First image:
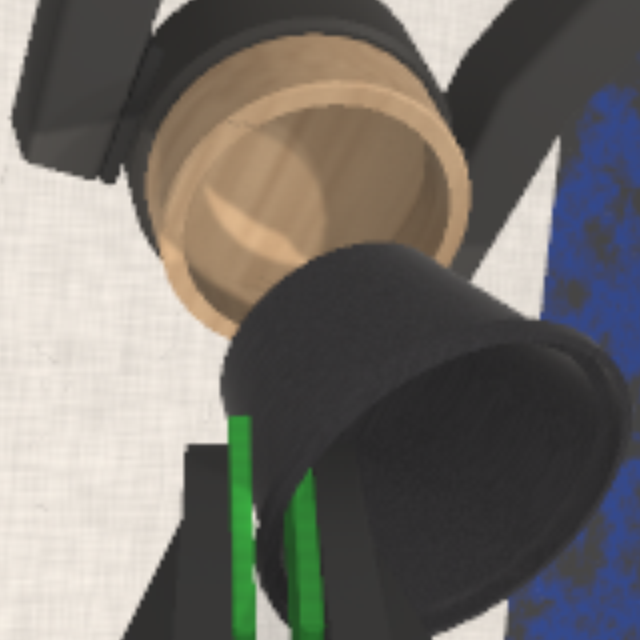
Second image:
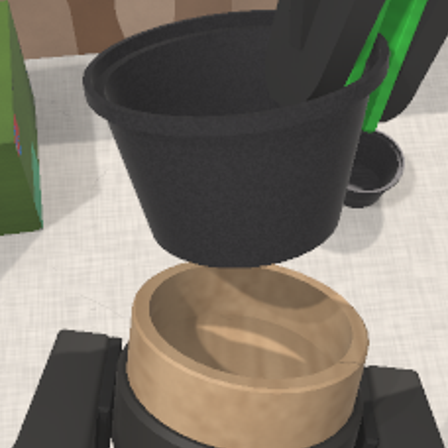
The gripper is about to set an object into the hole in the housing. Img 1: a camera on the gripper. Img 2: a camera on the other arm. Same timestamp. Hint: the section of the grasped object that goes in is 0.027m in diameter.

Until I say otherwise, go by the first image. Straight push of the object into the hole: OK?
Not yet. Tilt the object's back end 12° left and 5° toward the camera, pivoting on its leading end. Shift the object 3 mm right and 6 mm toward the camera. Then push it straight in.
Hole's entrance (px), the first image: (318, 228)
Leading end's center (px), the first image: (339, 352)
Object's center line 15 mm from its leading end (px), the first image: (409, 443)
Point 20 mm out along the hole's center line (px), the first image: (365, 342)
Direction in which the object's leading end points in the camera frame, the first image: [-0.42, -0.63, 0.66]
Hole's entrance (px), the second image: (249, 315)
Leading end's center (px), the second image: (243, 215)
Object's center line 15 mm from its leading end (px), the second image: (236, 119)
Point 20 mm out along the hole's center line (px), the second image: (271, 189)
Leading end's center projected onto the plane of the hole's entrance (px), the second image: (231, 289)
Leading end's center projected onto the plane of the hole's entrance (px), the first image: (312, 282)
